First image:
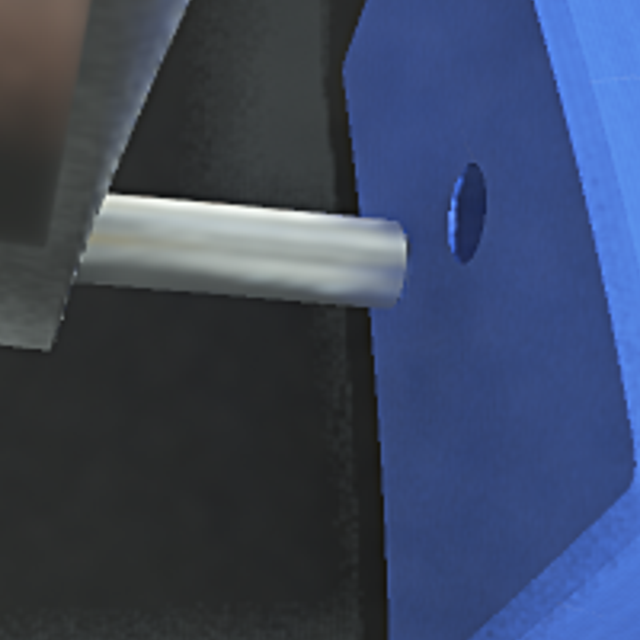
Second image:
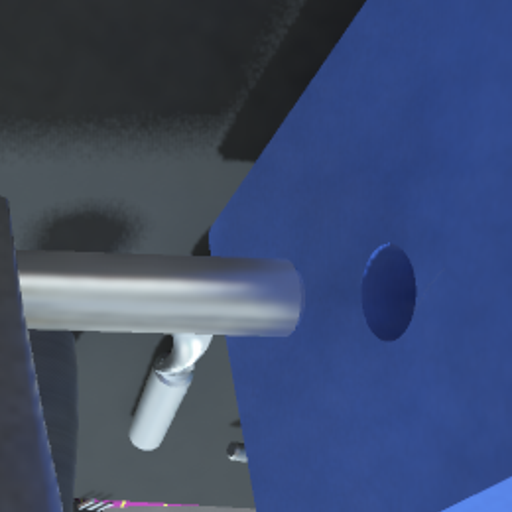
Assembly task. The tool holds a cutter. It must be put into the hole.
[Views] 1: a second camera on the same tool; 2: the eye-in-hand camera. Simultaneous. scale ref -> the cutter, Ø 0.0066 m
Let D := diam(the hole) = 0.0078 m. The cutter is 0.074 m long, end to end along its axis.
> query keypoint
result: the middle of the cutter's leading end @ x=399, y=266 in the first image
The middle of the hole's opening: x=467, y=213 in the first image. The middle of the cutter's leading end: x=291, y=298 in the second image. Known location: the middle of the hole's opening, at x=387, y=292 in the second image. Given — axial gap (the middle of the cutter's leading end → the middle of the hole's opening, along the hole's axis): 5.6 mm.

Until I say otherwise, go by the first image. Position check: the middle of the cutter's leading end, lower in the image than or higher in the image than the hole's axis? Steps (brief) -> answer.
Leading end at x=399, y=266, hole at x=467, y=213
Gap along the axis ≈ 5.6 mm
Pushed straight in, it lands at x=467, y=275
Its miss has a component of 60.5 px toward the bottom of the picture
Scale that way ≈ 13.3 px/mm
Offset = 60.5 / 13.3 = 4.5 mm
Answer: lower

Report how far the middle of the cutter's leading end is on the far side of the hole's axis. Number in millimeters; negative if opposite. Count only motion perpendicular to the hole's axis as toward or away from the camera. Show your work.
The first image: leading end at x=399, y=266, hole at x=467, y=213
The second image: leading end at x=291, y=298, hole at x=387, y=292
Let g be the gap along the axis, d the offset away from the first image's camera, and s the offset downward in the first image
s ≈ 4.6 mm
In the first image it looks 4.6 mm out along the axis: 0.94 g + 0.35 d - 0.01 s = 4.6
In the second image it looks 0.9 mm across the axis (down is positive): -0.98 d - 0.18 s = 0.9
Solving: g = 5.6 mm, d = -1.8 mm
Answer: -1.8
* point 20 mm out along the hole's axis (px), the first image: x=214, y=180
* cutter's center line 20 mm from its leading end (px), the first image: x=136, y=241
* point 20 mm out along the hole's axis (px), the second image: x=140, y=280
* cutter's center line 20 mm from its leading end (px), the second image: x=54, y=290
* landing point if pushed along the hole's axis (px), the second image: x=355, y=301
